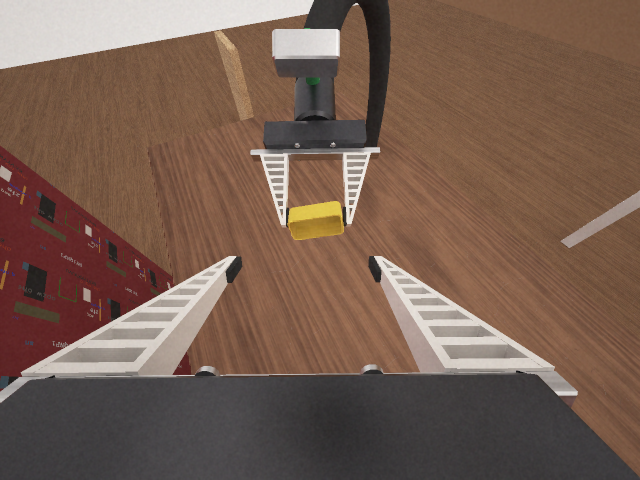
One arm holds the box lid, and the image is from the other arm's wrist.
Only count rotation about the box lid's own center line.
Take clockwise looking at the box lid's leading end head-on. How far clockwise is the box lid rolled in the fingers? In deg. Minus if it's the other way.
-10
